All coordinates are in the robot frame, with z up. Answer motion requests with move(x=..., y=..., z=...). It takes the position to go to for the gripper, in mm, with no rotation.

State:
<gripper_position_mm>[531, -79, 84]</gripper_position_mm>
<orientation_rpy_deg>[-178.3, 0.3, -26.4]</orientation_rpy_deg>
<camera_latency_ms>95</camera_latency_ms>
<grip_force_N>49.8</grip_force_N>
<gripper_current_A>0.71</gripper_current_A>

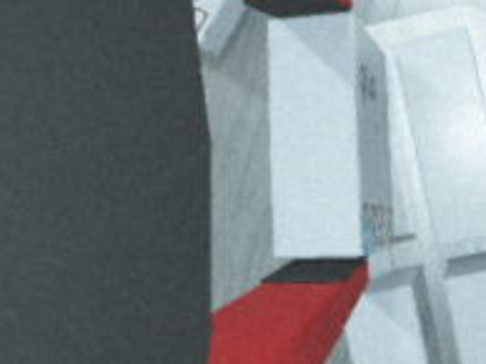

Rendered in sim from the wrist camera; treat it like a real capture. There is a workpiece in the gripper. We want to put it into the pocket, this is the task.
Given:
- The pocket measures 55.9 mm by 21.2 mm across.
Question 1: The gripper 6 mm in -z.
move(x=531, y=-79, z=78)
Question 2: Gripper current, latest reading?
0.71 A
